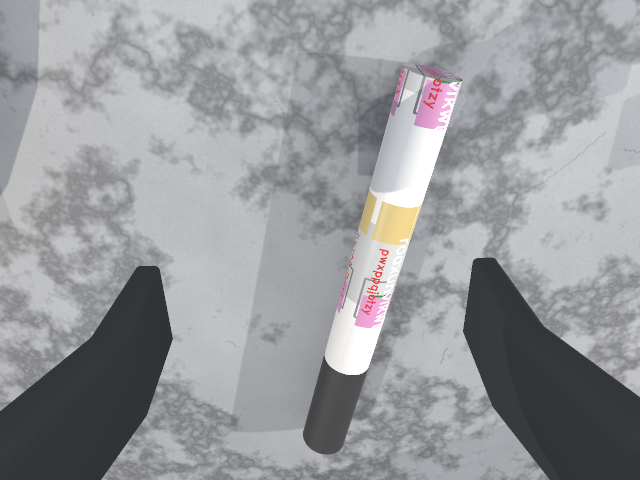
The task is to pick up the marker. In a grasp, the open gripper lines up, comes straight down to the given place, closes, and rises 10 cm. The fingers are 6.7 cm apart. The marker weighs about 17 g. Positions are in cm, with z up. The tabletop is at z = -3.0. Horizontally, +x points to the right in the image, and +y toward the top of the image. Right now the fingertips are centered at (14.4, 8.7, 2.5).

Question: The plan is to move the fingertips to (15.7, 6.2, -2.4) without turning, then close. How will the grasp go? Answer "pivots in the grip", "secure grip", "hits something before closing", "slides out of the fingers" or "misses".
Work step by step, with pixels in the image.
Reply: Open fingertips: (251, 279) and (458, 274)
Their height above the table: 0.6 cm
Way in: clear.
The fingers overlap it by 1.0 cm from their tips.
Width at the pads: 1.8 cm
Once gripped, the pads press on it head-on.
Weight: about 17 g
Center of mass: (367, 289), 0.4 cm horizontally from the middle of where it's gripped
The pads can hold that.
Answer: secure grip
